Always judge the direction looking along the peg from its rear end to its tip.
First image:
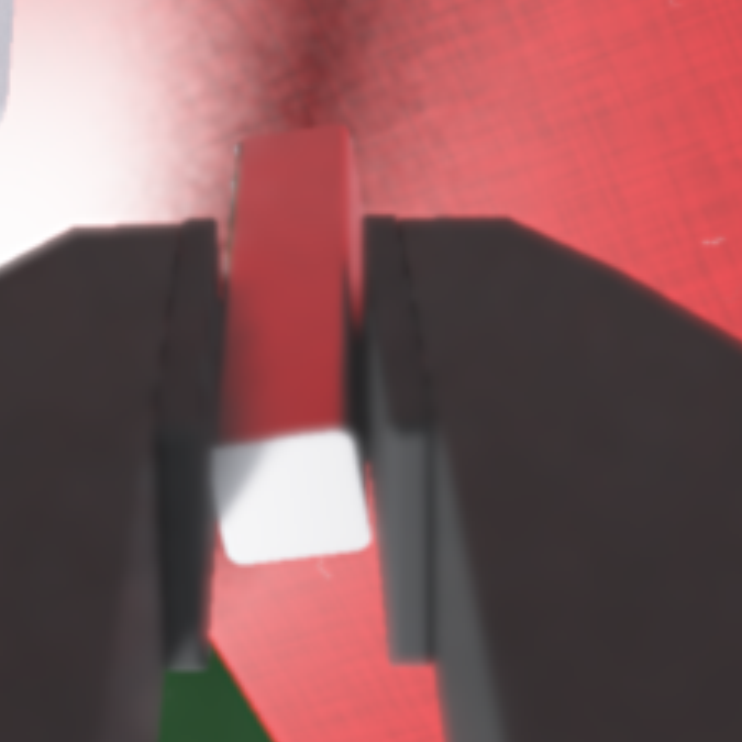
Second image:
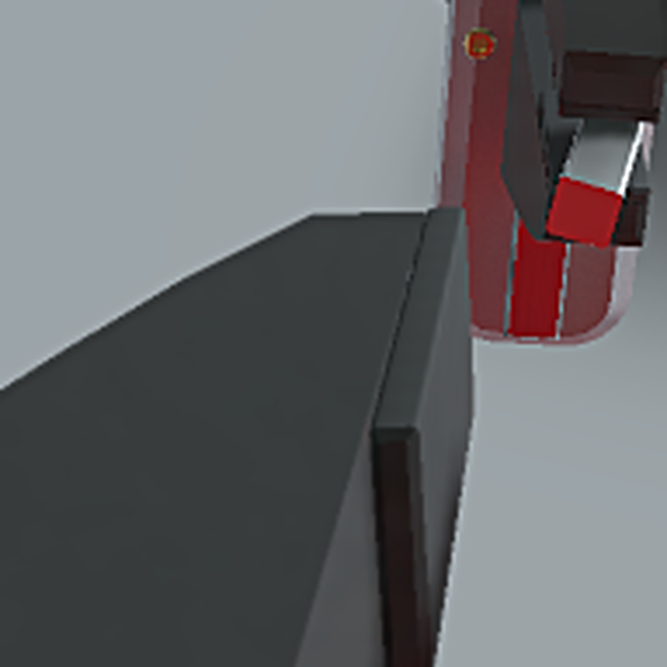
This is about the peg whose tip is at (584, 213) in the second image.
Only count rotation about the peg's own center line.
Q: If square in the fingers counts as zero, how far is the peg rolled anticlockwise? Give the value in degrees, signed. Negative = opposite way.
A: 9
